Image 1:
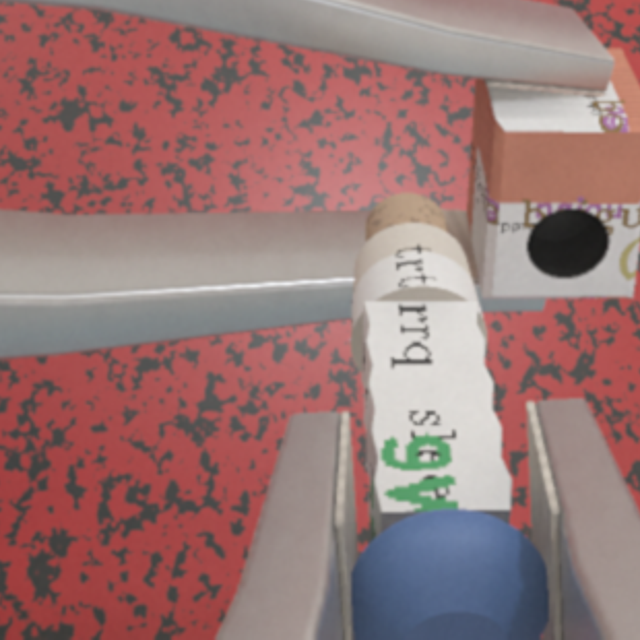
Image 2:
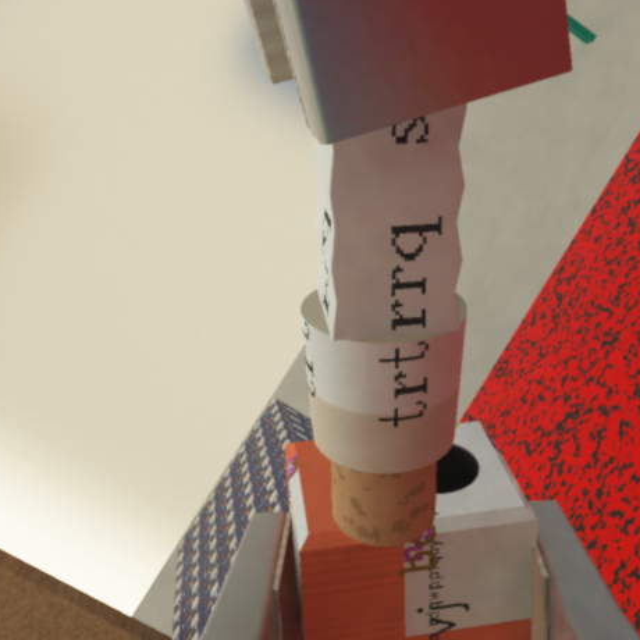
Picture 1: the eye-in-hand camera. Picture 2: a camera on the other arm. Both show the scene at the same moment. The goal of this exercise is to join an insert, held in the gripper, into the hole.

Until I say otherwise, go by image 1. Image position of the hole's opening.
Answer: (568, 244)
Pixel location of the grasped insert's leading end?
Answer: (405, 225)
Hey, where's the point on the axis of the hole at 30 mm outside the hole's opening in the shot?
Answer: (614, 396)
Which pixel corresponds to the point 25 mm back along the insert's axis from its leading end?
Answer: (421, 364)
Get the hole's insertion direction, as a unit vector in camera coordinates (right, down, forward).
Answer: [-0.04, -0.40, 0.91]
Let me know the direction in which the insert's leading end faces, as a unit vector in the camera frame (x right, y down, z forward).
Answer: [-0.06, -0.42, 0.90]
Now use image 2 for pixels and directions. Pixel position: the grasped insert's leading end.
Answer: (383, 513)
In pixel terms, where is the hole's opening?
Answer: (434, 466)
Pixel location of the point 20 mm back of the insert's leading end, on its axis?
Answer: (383, 321)
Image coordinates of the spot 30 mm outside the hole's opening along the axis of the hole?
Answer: (435, 244)
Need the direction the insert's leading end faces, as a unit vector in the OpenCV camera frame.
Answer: [0.01, 0.95, 0.31]
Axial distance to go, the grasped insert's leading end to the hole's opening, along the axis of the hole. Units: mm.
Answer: 12.1 mm
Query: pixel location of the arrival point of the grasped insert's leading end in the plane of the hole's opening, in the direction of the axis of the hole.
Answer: (386, 613)
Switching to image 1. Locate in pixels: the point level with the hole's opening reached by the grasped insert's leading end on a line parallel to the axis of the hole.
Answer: (400, 174)
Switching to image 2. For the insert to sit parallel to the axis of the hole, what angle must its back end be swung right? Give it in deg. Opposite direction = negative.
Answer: -1
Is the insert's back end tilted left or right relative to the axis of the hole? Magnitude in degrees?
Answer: 1° right
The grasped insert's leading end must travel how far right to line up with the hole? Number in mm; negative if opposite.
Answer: 5.6
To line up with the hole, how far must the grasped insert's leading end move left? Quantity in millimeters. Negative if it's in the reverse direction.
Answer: -5.6
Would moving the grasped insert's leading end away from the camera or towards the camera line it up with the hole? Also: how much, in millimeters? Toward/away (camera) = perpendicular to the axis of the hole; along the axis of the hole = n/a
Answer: 24.6 mm away
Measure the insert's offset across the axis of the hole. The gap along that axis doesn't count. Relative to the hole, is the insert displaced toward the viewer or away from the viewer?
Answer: Toward the viewer
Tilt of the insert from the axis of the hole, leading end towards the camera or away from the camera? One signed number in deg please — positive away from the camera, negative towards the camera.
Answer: -1
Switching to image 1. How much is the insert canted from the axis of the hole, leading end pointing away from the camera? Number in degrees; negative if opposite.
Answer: -1
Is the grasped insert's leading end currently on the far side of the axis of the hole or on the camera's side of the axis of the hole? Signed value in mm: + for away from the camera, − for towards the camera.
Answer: -15.7
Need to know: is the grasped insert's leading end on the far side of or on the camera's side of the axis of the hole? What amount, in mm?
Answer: 15.7 mm to the camera's side
